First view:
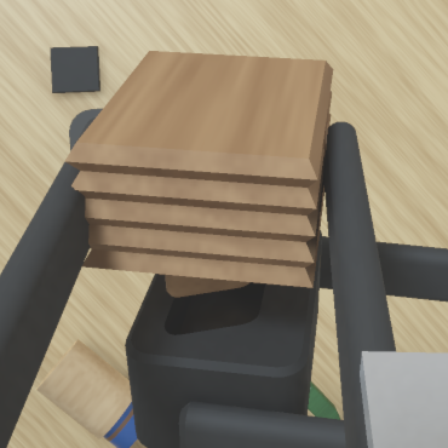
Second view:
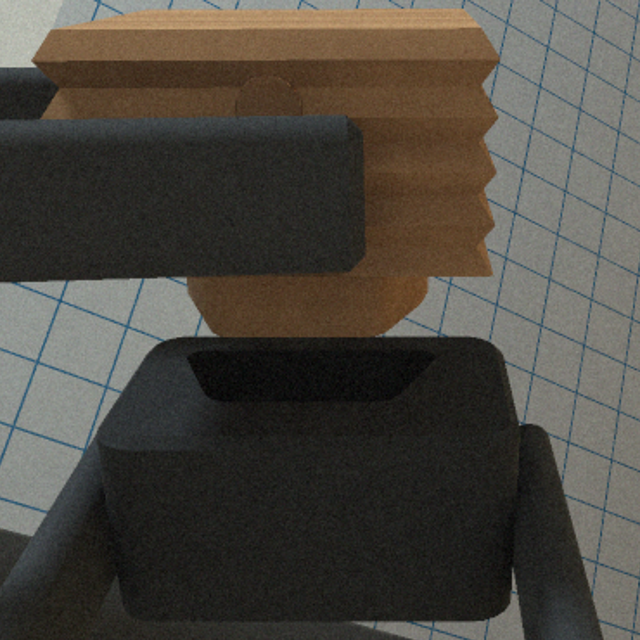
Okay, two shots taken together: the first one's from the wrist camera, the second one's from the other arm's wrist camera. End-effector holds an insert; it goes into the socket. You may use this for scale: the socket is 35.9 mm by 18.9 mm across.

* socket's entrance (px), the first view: (223, 281)
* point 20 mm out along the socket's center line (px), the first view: (221, 206)
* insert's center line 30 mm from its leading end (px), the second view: (291, 81)
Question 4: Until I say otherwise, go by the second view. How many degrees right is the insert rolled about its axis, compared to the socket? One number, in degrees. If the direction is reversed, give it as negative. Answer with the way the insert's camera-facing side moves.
0.0
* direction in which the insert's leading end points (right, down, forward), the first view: [-0.01, 0.88, 0.48]
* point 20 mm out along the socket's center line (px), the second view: (300, 231)
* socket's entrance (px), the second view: (307, 374)
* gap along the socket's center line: 0.84 cm
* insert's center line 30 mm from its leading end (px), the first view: (217, 129)
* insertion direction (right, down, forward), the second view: [0.00, 0.90, 0.44]
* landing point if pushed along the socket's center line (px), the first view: (223, 281)
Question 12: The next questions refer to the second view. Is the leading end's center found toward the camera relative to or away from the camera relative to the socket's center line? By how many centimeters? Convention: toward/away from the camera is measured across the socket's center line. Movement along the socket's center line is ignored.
away, 0.01 cm
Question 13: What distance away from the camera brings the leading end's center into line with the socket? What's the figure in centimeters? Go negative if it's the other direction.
-0.01
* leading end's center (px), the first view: (222, 251)
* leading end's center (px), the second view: (304, 316)
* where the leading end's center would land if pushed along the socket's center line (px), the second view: (306, 374)
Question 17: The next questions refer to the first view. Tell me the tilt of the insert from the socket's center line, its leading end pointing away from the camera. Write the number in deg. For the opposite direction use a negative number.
0.2
